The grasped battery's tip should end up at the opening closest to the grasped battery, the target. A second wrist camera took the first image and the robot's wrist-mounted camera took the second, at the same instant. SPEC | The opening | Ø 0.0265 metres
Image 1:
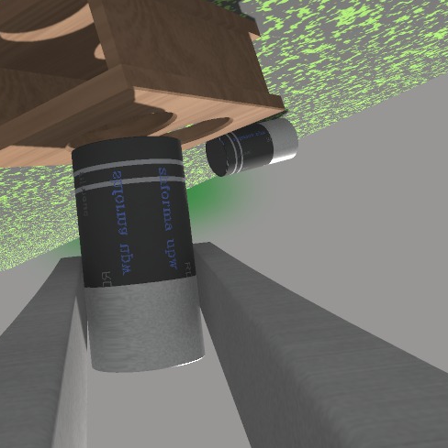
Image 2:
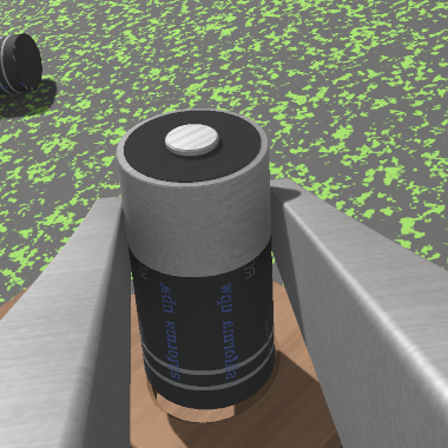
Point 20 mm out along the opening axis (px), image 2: [188, 293]
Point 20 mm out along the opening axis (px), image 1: [145, 212]
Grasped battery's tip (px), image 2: [209, 358]
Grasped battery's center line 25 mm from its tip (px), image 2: [201, 259]
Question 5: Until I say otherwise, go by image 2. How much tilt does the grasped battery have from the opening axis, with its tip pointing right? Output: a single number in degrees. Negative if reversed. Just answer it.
-11
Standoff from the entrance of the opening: 3.8 mm
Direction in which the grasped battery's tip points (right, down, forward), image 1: [-0.11, -0.99, 0.10]
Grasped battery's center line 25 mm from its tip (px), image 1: [137, 251]
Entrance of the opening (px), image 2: [212, 363]
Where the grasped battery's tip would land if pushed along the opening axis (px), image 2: [214, 371]
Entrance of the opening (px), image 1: [121, 133]
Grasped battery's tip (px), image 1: [126, 146]
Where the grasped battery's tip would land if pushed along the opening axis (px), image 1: [121, 131]
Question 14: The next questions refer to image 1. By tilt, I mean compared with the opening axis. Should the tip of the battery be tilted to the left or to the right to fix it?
The tip should be tilted to the left.
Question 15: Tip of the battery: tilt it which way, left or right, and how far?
11° to the left
